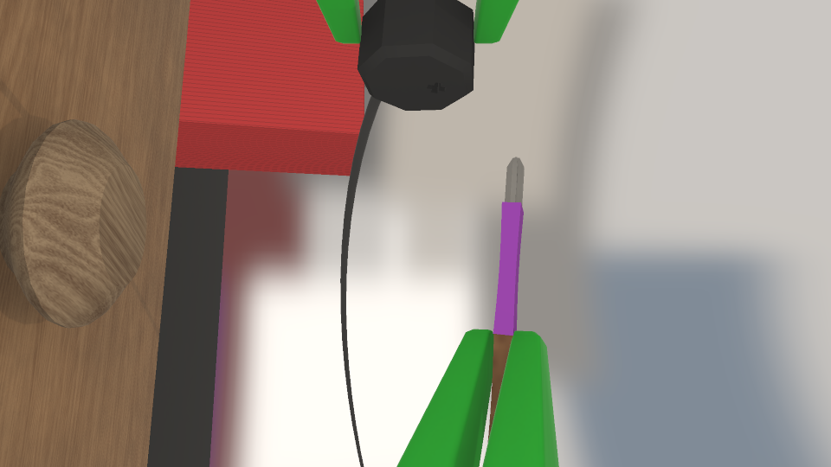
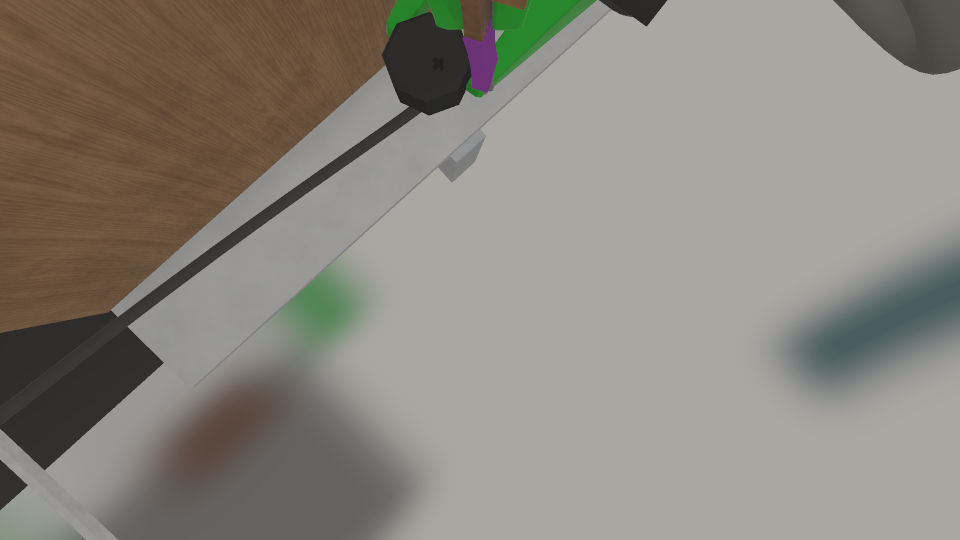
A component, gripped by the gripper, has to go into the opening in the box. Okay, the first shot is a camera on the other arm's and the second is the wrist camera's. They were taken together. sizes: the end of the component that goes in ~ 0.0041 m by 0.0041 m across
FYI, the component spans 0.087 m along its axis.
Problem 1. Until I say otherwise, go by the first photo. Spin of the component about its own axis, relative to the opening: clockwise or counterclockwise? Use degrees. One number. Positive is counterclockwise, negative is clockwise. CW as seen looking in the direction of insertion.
30

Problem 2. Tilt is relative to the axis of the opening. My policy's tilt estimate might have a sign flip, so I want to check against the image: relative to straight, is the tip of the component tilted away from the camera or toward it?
The tip is tilted toward the camera.

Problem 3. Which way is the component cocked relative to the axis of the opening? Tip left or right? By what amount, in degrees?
Right, 3°

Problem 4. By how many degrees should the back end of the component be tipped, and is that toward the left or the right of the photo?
3°, toward the right.

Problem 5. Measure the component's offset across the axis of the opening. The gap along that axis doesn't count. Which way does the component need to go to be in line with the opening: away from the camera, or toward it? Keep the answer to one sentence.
It needs to go toward the camera.

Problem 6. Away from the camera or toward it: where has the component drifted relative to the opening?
Away from it

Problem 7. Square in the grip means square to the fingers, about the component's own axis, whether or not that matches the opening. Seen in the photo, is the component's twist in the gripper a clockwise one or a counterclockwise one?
It's a clockwise twist.

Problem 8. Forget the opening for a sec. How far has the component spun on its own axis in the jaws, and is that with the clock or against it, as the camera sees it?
17 degrees with the clock
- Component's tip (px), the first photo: (516, 158)
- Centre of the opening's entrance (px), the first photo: (436, 88)
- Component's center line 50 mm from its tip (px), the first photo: (503, 365)
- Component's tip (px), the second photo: (486, 89)
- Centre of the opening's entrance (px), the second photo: (438, 63)
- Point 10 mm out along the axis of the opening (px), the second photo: (436, 50)
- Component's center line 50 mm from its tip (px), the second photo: (477, 4)
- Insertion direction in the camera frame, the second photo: [-0.01, 0.01, 1.00]
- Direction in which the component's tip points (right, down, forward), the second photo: [0.05, -0.01, 1.00]
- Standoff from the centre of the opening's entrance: 16.3 mm
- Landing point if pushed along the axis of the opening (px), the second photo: (485, 107)
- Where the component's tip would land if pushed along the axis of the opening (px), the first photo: (516, 99)
